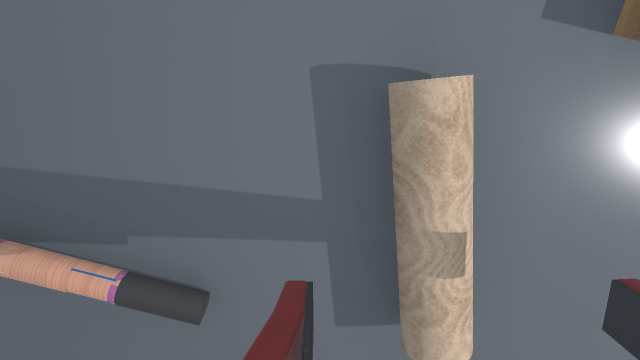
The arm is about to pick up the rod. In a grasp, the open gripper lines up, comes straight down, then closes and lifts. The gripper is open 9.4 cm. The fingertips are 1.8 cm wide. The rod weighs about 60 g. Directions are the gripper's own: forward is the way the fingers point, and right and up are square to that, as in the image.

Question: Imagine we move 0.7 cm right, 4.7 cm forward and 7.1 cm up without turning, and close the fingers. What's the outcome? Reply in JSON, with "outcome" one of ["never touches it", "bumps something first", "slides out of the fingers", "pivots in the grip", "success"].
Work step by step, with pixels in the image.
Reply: Open fingertips: [331, 81] and [564, 79]
Their height above the table: 1.5 cm
Way in: clear.
The fingers overlap it by 1.8 cm from their tips.
Width at the pads: 3.2 cm
Once gripped, the pads press on it head-on.
Weight: about 60 g
Center of mass: [433, 223], 5.9 cm horizontally from the middle of where it's gripped
The pads can hold that.
Answer: {"outcome": "success"}
